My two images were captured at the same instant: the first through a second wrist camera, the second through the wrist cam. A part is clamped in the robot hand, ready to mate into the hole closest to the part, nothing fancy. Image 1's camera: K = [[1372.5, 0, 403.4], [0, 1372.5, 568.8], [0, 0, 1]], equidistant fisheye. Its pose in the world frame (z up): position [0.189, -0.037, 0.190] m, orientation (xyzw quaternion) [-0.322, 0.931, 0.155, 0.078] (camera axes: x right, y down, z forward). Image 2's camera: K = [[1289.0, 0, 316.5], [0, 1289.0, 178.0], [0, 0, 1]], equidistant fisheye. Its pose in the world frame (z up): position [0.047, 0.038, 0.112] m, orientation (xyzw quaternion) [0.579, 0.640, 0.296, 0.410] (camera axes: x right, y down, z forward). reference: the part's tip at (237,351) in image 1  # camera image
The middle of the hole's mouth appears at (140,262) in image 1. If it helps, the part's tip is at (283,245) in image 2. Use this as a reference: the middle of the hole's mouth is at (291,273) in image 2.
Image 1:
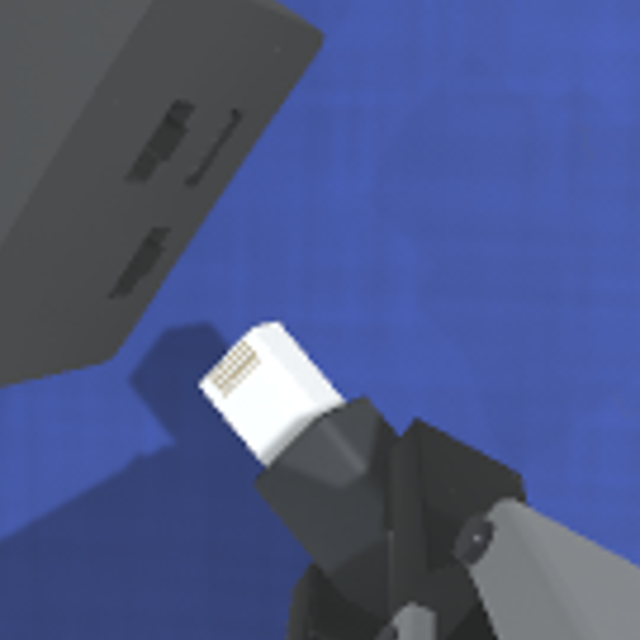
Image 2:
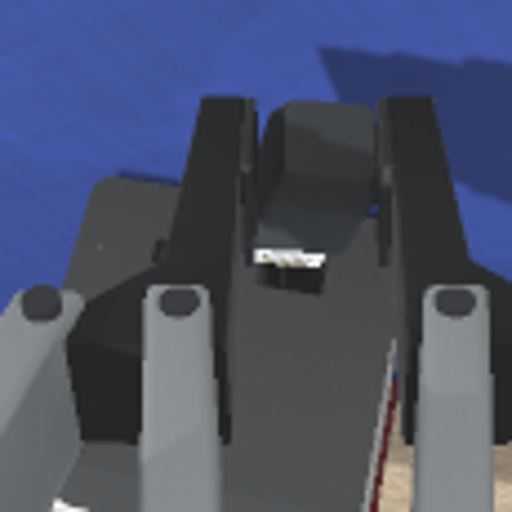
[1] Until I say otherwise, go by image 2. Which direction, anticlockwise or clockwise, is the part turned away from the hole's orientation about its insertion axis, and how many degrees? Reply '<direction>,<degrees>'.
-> anticlockwise,10

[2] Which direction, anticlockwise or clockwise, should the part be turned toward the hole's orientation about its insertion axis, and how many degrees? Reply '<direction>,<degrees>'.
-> clockwise,10

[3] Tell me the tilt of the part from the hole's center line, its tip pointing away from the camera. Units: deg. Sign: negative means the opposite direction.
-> +6

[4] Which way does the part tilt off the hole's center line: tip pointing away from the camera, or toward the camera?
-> away

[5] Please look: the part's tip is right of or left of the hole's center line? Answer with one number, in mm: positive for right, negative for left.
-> -1

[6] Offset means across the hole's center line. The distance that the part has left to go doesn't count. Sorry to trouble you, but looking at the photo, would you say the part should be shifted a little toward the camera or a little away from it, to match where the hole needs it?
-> away

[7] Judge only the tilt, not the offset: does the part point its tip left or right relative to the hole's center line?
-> left
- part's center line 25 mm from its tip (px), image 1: (356,497)
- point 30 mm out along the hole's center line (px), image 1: (307,392)
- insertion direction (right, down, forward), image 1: [-0.78, -0.62, 0.05]
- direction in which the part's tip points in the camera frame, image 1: [-0.64, -0.77, 0.03]
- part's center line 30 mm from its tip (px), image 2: (317,169)
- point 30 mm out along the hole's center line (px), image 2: (286,190)
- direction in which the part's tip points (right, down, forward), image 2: [-0.18, 0.40, 0.90]
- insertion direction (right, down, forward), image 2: [0.01, 0.50, 0.87]
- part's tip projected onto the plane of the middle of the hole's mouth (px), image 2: (287,297)
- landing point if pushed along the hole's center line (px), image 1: (124,264)
